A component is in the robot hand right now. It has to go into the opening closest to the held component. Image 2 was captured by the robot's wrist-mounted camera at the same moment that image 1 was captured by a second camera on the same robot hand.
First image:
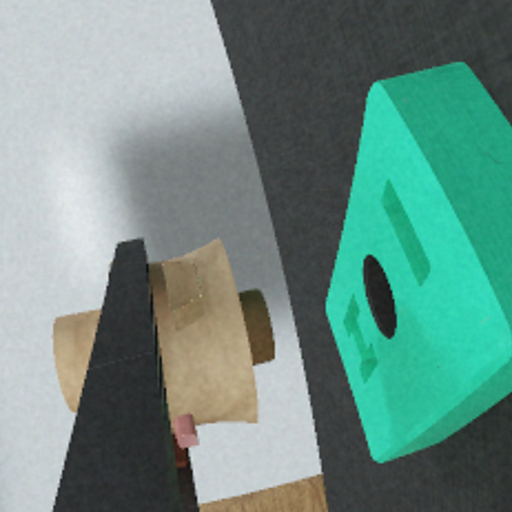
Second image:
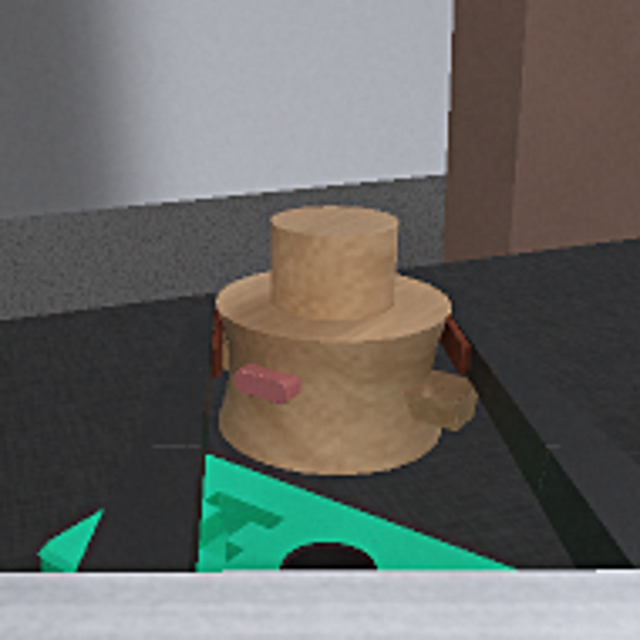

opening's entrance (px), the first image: (378, 296)
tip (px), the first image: (266, 324)
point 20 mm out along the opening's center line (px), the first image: (293, 322)
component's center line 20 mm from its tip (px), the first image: (176, 344)
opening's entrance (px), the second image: (328, 569)
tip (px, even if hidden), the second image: (327, 450)
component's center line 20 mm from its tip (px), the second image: (330, 352)
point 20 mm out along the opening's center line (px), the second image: (327, 481)
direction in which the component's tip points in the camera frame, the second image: [0.01, 0.93, 0.36]
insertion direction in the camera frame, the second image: [0.04, 0.93, 0.36]
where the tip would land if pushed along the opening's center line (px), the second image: (328, 563)
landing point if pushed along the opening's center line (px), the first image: (375, 292)

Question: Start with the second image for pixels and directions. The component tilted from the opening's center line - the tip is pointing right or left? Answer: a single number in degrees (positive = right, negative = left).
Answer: -2

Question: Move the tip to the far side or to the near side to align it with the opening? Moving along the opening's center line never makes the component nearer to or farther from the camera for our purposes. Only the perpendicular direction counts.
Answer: near side

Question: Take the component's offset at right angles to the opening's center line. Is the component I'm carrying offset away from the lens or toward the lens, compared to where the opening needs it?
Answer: It's offset away from the lens.

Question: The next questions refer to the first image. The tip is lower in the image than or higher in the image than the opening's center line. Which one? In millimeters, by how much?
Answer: 1 mm higher

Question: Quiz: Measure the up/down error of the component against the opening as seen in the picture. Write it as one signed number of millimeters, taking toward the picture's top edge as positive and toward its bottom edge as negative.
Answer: +1 mm
